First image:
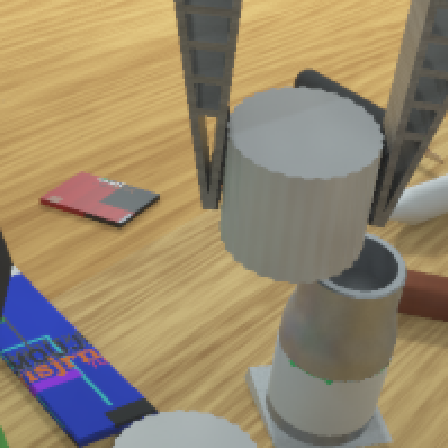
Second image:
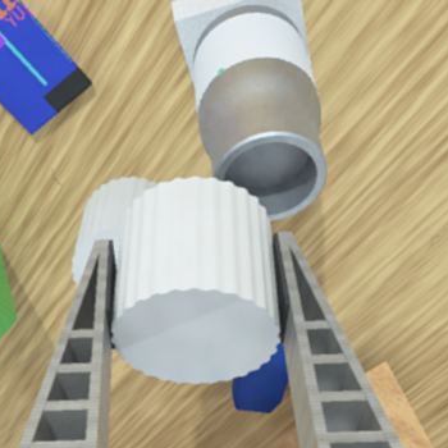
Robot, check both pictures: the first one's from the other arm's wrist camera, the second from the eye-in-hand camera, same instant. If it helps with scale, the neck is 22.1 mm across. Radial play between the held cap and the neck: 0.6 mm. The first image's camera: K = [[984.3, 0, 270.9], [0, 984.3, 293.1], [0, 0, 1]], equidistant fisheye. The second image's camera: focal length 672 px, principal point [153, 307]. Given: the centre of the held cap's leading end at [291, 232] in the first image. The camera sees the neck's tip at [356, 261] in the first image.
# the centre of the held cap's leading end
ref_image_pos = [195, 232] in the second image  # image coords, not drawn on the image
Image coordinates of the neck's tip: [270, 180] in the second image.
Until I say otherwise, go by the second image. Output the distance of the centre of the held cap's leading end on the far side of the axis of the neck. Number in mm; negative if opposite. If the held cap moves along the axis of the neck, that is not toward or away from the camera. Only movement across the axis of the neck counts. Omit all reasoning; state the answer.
2.2

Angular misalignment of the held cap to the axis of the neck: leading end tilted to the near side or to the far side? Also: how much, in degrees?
3° to the near side

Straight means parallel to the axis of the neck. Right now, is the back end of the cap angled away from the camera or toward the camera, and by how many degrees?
Away from the camera, 3 degrees

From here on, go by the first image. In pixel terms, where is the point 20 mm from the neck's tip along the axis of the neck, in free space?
[375, 184]

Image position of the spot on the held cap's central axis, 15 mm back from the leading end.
[299, 173]

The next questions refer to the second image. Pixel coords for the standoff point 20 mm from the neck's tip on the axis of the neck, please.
[283, 253]

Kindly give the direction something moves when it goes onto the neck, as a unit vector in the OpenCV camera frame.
[-0.01, -0.76, 0.64]

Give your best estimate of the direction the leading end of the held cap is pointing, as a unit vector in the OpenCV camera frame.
[0.04, -0.80, 0.60]

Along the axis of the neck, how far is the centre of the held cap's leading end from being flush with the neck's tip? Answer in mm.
9.3 mm

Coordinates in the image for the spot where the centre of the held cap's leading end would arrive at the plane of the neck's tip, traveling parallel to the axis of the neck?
[193, 200]

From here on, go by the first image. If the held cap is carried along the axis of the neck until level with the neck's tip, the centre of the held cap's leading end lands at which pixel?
[285, 267]

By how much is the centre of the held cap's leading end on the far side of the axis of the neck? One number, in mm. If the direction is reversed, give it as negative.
-7.0

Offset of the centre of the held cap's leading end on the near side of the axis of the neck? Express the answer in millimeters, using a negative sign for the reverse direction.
7.0
